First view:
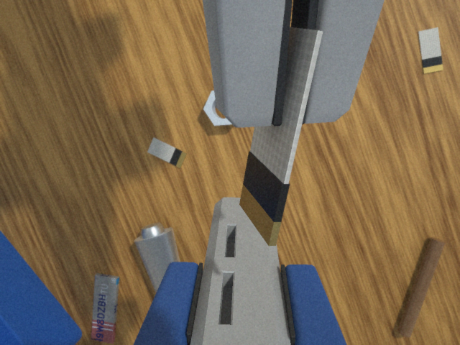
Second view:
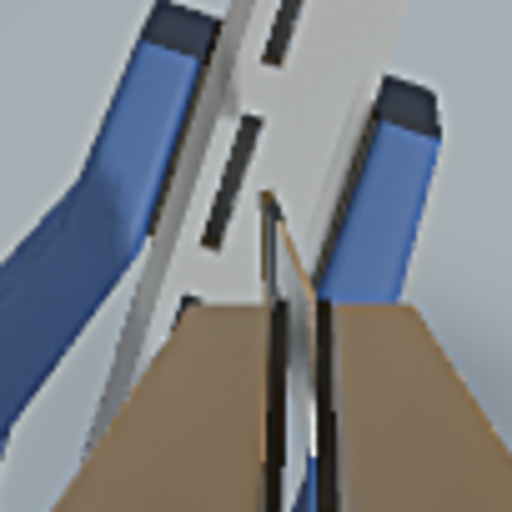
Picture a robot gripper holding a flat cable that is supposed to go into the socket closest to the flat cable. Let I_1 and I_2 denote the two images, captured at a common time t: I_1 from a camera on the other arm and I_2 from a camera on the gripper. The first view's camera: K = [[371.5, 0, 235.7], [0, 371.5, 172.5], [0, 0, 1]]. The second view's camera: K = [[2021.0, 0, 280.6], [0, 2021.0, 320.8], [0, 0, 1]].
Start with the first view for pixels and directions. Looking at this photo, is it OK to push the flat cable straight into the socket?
Not yet. Swing the flat cable's tail end 8° to the left, pivoting on its tip. Twist it 20° clockwise, as seen from its tail end. Move the flat cable 4.9 mm to the left and 2.0 mm away from the viewer. Then guide it straight in.
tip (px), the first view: (255, 223)
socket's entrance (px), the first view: (226, 295)
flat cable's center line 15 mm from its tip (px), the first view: (273, 134)
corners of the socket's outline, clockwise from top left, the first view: (223, 271), (233, 271), (230, 323), (218, 323)
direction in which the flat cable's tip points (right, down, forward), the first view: [-0.16, 0.92, 0.36]
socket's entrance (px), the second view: (230, 182)
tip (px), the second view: (268, 259)
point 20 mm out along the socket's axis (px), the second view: (221, 233)
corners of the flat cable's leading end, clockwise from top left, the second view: (259, 190), (272, 189), (276, 326), (263, 327)
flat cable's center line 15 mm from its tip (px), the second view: (289, 314)
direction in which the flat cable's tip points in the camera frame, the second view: [-0.12, -0.33, 0.93]
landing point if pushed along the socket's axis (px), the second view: (272, 215)
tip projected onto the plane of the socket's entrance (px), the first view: (253, 302)
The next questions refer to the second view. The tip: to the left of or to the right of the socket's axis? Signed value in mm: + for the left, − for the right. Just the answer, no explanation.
-4.0
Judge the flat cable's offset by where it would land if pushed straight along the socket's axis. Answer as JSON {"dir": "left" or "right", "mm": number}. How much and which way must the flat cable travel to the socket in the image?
{"dir": "left", "mm": 4.0}
